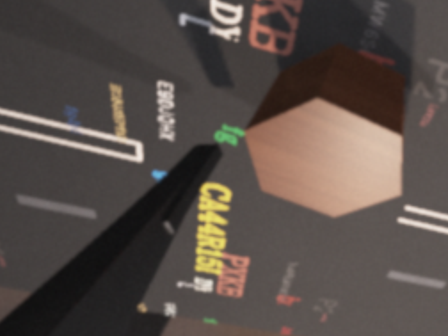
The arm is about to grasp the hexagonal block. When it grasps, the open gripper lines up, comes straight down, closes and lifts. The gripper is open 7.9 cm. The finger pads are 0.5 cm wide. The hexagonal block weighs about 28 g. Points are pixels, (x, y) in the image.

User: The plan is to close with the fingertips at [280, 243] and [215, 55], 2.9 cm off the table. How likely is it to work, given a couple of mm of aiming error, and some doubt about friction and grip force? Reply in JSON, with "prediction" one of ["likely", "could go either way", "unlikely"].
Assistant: {"prediction": "could go either way"}
